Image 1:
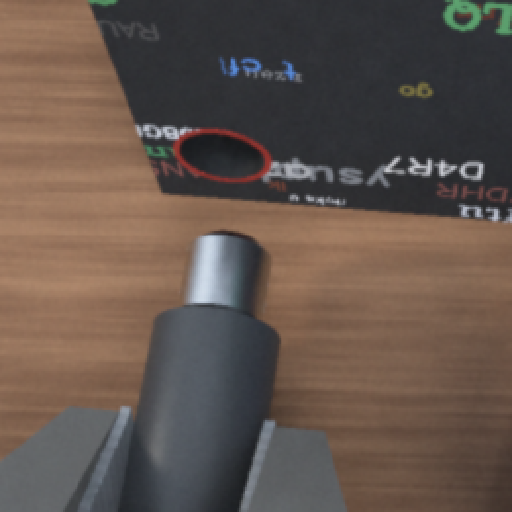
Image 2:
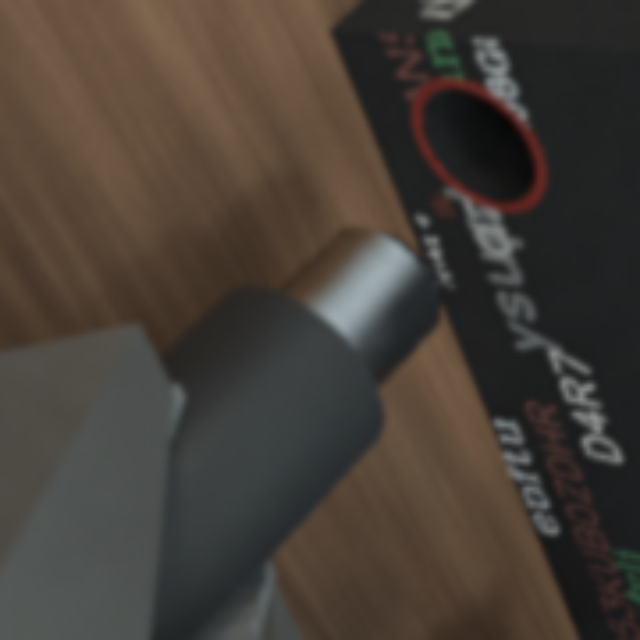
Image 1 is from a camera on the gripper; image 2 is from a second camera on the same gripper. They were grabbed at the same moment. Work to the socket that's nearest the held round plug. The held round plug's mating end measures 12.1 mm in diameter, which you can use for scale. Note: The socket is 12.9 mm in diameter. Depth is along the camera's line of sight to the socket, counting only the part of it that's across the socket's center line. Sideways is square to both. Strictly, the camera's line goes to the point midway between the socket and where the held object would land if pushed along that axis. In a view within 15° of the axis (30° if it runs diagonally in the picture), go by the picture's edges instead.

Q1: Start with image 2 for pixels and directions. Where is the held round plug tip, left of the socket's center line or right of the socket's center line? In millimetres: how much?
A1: 2.5 mm right

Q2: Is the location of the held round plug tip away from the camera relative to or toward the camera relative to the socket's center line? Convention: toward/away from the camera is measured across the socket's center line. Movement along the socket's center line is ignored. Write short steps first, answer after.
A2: Image 2: tip at [397, 270], socket at [478, 146]
Image 1: tip at [232, 243], socket at [222, 156]
Let g be the gap along the axis, d the offset away from image 2's camera, and s the offset to the right in image 2
s ≈ 2.5 mm
In image 2 it looks 12.7 mm out along the axis: 0.8 g + 0.6 d - 0.01 s = 12.7
In image 1 it looks 3.4 mm across the axis (right is positive): 0.77 d + 0.64 s = 3.4
Solving: g = 14.2 mm, d = 2.3 mm
=> away

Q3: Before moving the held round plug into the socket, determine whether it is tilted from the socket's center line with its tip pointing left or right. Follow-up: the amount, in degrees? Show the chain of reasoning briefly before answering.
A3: Tip at [397, 270]
30 mm back along its center line: [176, 495]
If it were straight, that would be at [177, 497]
The difference has a component of 2.5 px left
At about 12.56 px/mm, that's 2.5 / 12.56 = 0.2 mm
Its back end leans asin(0.2 / 30) = 0° that way
=> 0°
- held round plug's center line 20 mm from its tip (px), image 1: [210, 372]
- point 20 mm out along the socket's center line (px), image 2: [346, 279]
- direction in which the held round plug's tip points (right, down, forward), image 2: [0.57, -0.62, 0.54]
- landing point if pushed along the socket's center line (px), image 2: [487, 176]
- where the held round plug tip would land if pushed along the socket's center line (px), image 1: [245, 159]
